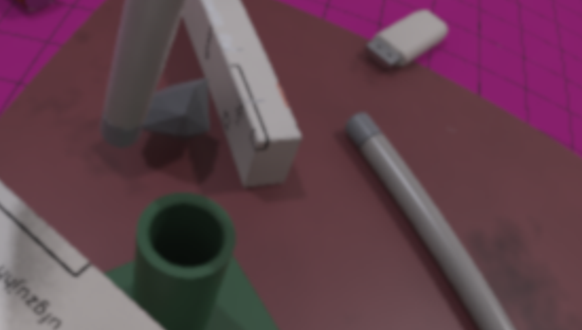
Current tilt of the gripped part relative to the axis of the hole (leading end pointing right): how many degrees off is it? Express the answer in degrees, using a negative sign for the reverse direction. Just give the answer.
-7
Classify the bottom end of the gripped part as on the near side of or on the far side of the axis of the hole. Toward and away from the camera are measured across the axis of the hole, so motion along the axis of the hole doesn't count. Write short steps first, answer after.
Leading end at (120, 130), hole at (186, 233)
Gap along the axis ≈ 1.3 mm
Pushed straight in, it lands at (120, 133)
Its miss has a component of 92.7 px to the far side
Scale that way ≈ 3.2 px/mm
Offset = 92.7 / 3.2 = 29.0 mm
So: far side
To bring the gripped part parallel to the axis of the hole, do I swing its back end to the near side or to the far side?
far side
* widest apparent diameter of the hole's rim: 75 px
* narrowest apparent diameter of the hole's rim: 63 px
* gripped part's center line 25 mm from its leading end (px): (132, 82)
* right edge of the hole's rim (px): (223, 237)
